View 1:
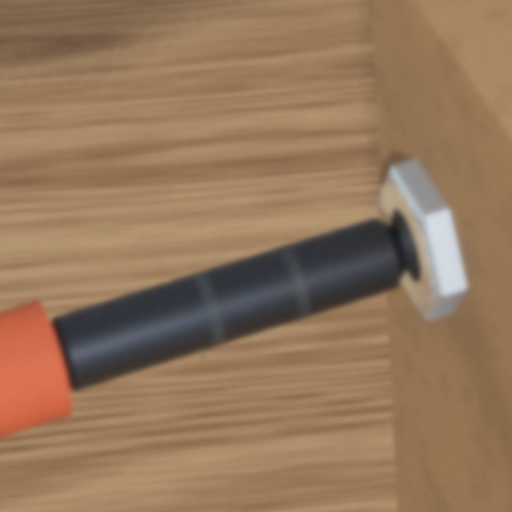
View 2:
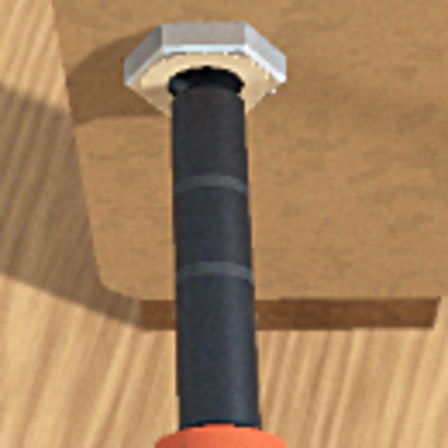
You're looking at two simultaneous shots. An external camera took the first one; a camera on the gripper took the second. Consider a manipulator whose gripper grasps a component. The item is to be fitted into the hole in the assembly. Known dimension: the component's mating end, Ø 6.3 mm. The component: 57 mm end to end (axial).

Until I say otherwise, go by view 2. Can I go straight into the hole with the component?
Yes. It's lined up and straight, so guide it straight in.
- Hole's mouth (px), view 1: (406, 245)
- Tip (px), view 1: (395, 249)
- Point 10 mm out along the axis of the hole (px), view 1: (296, 280)
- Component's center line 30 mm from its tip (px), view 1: (53, 357)
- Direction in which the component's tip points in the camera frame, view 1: [0.91, -0.25, 0.33]
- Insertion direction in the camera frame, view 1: [0.91, -0.25, 0.33]
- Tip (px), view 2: (207, 95)
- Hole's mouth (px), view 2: (205, 85)
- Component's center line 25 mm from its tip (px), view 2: (217, 382)
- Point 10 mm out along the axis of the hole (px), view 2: (208, 191)
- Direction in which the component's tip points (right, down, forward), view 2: [0.03, -0.81, 0.58]
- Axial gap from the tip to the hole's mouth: 1.0 mm
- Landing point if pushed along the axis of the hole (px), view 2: (206, 85)
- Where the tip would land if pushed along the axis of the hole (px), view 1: (407, 246)
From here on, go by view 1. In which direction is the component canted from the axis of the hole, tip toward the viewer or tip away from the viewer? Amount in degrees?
0.0°
